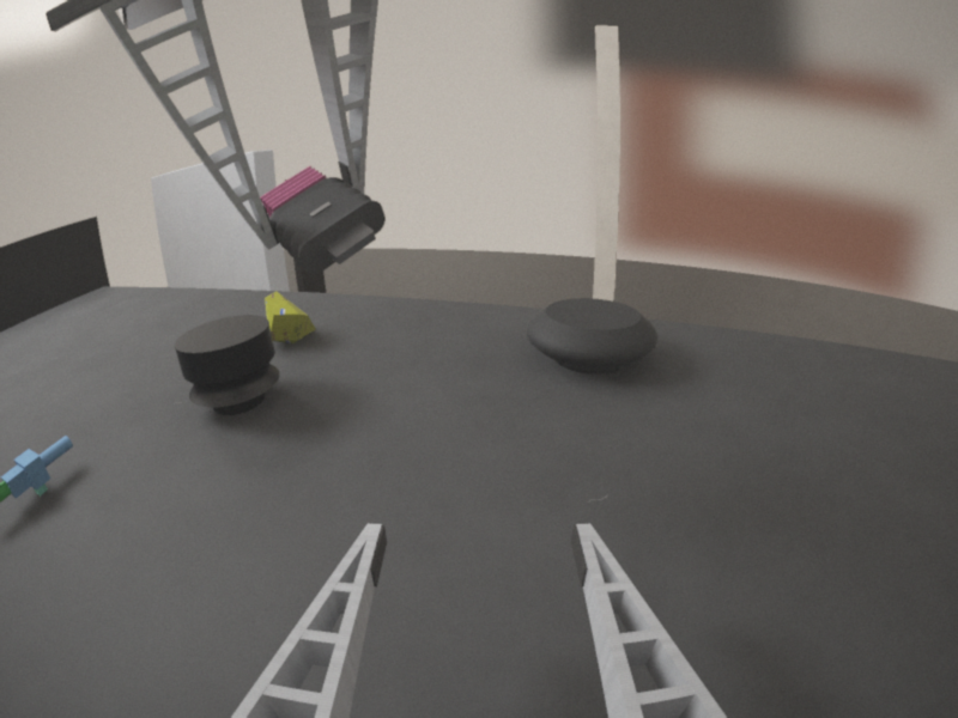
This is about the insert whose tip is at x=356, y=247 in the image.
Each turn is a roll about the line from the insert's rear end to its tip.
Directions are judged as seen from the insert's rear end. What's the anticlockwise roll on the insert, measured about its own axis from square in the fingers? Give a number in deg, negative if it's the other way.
-6.7
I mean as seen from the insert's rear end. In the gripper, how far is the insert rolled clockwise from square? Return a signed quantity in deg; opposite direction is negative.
+6.7
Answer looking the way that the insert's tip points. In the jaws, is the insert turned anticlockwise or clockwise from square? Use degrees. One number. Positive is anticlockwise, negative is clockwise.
-6.7
